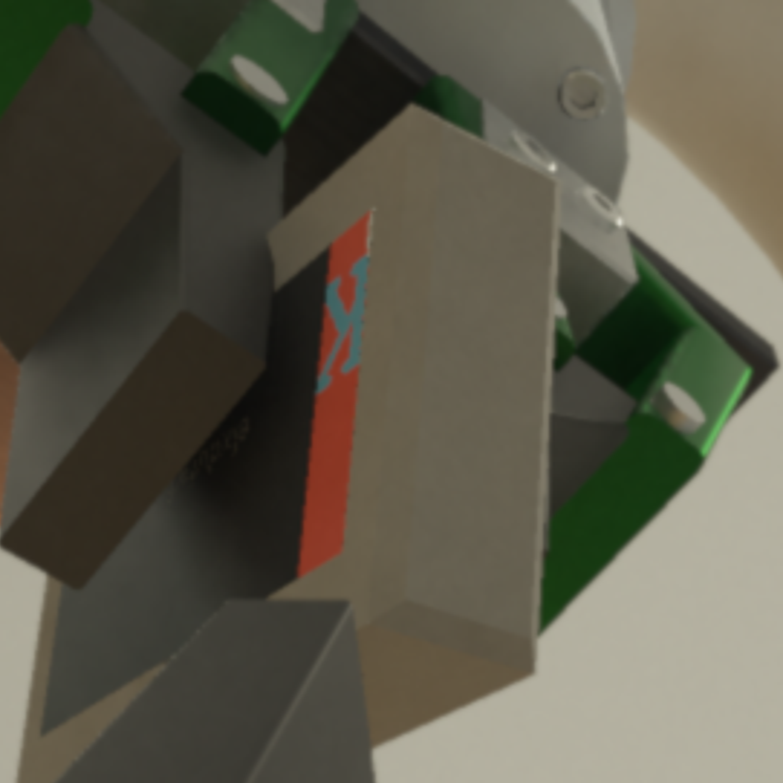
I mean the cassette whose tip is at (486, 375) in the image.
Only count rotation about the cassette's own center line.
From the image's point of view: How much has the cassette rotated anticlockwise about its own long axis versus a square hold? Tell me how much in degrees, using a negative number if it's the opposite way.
+15
